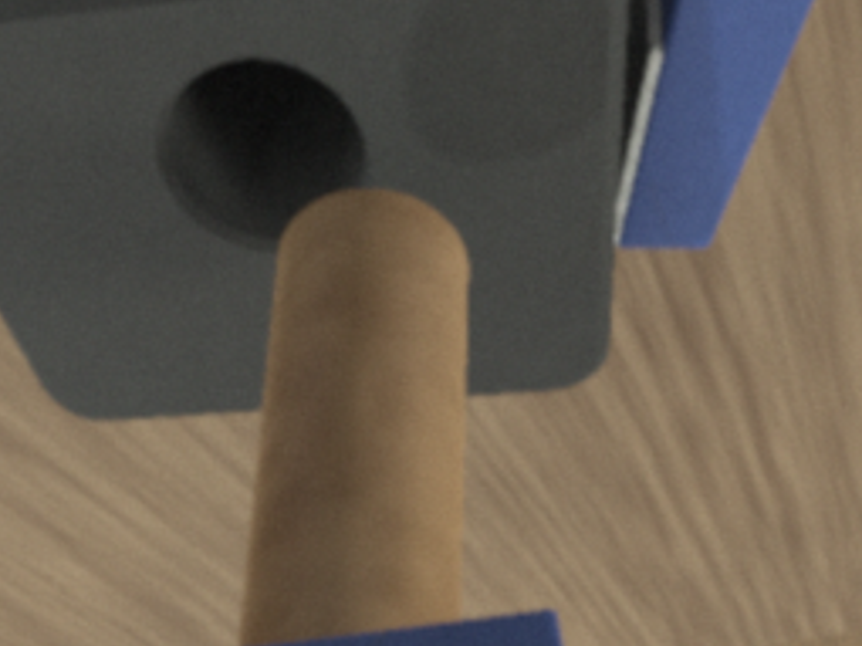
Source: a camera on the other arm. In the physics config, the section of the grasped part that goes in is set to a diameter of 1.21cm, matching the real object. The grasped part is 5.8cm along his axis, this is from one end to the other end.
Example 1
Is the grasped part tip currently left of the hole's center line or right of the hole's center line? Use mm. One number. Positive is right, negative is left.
7.4

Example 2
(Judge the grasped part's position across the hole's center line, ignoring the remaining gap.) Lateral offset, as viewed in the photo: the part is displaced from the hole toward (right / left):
Right

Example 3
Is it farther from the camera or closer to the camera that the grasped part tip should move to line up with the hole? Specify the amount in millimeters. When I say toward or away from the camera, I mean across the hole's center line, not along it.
Closer, 0.8 mm

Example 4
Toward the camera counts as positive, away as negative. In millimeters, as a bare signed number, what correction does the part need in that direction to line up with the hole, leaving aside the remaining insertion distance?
0.8

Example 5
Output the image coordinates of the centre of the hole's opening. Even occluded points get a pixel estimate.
[266, 162]

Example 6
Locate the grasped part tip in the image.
[374, 253]

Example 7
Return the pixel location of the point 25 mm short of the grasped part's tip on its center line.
[353, 585]

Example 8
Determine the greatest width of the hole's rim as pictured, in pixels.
206 px

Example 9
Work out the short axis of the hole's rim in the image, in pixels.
174 px

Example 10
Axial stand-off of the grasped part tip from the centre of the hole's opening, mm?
5.7 mm

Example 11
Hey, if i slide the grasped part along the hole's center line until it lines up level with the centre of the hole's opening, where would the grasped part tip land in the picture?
[377, 189]
